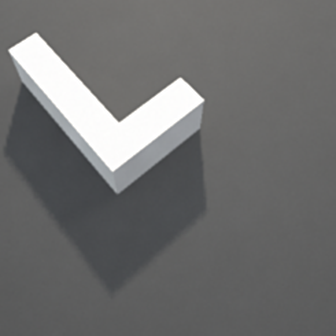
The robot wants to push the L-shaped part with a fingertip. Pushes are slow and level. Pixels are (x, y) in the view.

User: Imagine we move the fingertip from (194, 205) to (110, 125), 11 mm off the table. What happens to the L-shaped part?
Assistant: It slides along with almost no turn.
